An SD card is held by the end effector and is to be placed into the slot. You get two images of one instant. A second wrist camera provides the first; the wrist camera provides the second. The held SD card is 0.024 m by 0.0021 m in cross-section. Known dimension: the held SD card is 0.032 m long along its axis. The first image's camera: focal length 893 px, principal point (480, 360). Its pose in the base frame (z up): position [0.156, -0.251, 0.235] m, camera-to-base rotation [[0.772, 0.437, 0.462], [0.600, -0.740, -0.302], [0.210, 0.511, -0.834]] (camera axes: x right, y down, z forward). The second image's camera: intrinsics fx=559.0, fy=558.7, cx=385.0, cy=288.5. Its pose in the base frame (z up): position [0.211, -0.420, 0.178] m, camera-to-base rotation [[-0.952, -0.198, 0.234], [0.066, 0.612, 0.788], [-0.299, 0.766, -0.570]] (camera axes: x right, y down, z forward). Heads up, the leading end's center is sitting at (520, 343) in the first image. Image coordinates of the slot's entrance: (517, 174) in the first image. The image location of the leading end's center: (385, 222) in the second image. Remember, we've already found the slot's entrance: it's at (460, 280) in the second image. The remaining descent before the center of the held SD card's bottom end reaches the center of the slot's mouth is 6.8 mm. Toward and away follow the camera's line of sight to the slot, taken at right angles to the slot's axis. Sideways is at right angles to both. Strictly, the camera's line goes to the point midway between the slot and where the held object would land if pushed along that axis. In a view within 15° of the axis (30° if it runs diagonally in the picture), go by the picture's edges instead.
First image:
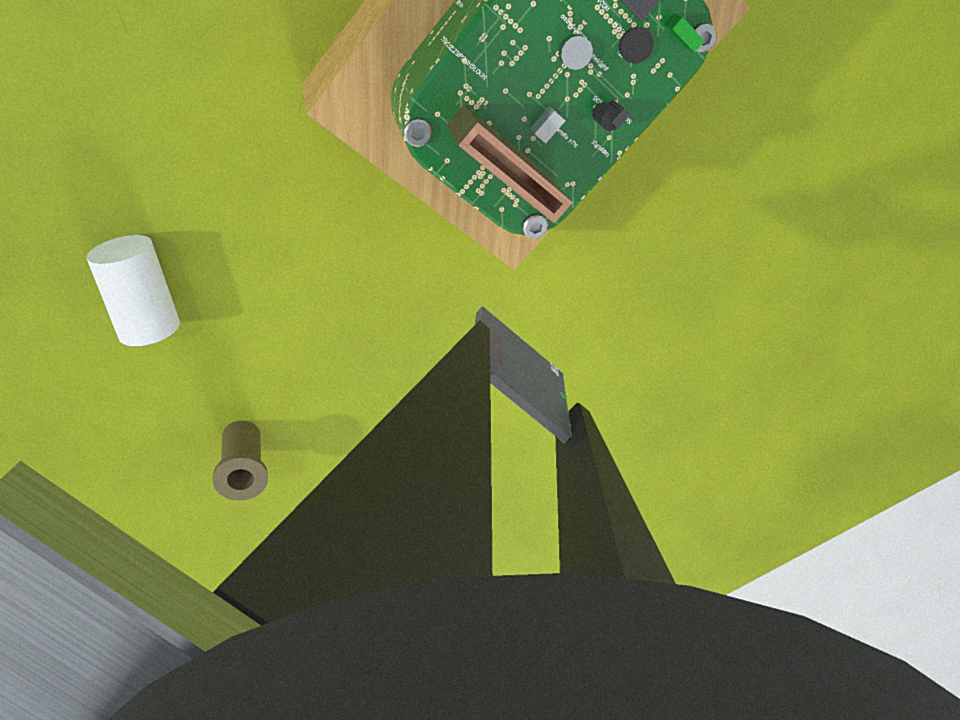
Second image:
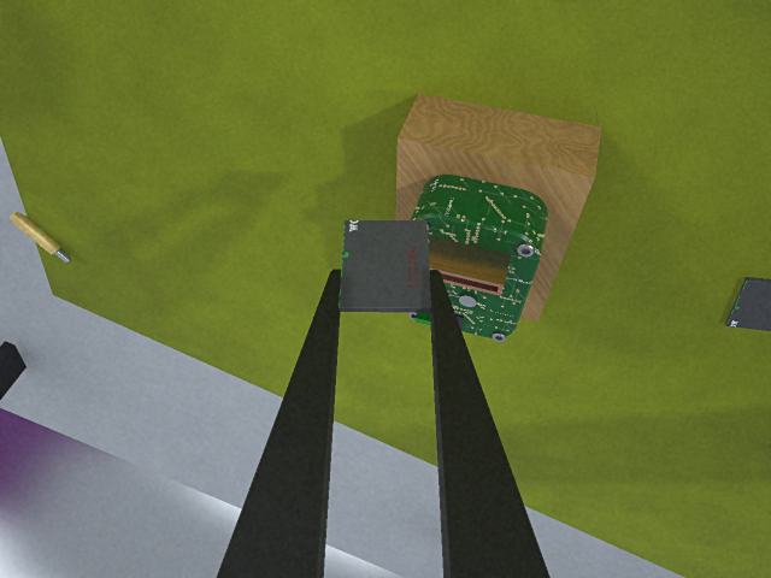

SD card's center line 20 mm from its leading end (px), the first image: (520, 377)
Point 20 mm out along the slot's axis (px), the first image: (543, 210)
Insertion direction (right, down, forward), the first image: [-0.21, -0.51, 0.83]
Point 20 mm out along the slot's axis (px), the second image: (446, 329)
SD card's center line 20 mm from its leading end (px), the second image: (385, 274)
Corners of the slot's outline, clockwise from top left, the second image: (425, 269), (498, 287), (497, 292), (424, 274)
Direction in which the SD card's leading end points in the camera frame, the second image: [0.00, -0.78, 0.62]
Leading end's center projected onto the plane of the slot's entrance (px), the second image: (392, 206)
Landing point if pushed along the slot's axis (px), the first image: (512, 328)

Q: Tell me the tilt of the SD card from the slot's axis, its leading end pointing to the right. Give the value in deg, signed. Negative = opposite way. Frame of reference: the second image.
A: -16.6

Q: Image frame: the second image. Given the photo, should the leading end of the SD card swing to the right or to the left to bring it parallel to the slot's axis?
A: Right

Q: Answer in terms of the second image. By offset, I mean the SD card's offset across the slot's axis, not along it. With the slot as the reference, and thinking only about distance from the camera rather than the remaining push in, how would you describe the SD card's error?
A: Closer to the camera than the target

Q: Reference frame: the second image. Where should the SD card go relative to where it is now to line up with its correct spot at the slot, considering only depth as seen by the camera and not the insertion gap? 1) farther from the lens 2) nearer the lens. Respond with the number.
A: 1

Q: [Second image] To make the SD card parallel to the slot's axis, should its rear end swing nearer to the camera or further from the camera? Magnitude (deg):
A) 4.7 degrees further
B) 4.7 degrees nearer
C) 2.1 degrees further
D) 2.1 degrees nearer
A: A

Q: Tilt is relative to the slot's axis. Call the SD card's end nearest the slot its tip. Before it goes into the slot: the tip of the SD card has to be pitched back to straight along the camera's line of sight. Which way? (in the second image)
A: Toward the lens
